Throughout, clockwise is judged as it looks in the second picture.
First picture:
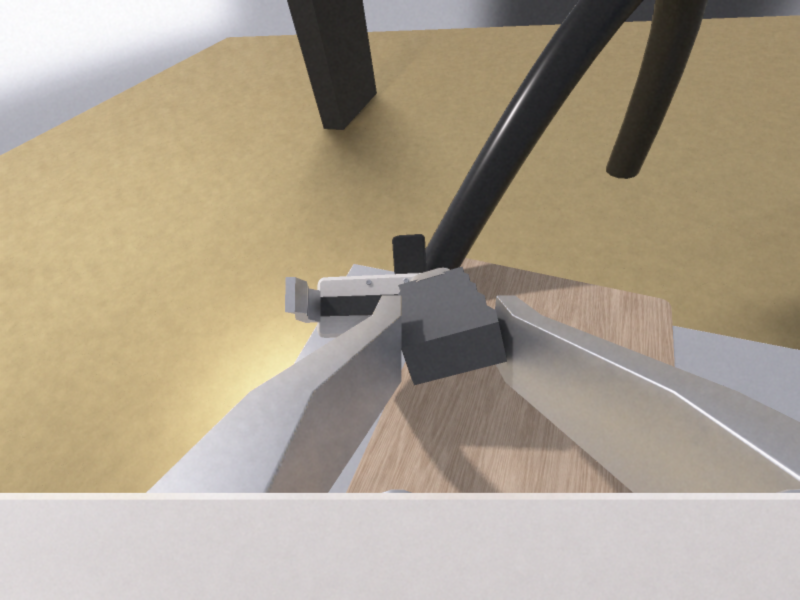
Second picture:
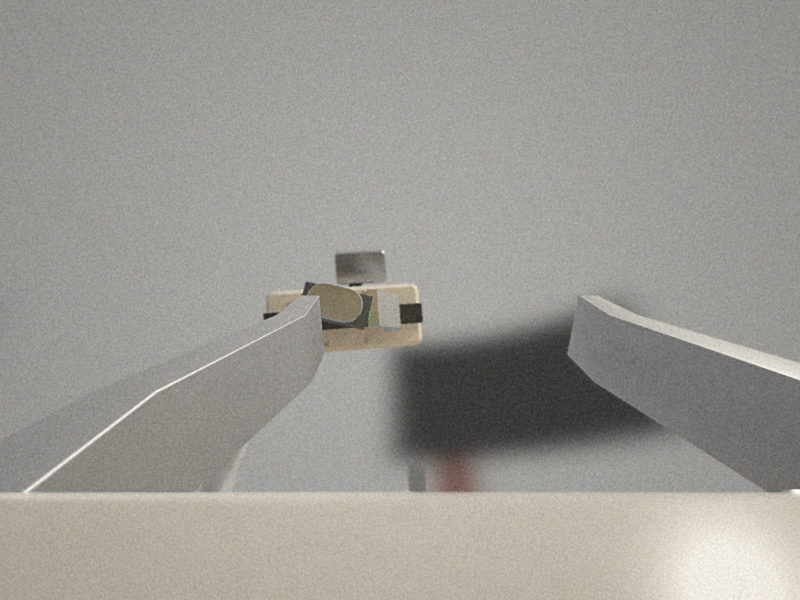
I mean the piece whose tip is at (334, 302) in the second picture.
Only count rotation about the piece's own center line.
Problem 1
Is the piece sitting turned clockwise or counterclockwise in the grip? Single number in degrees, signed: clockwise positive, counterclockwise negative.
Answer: 17
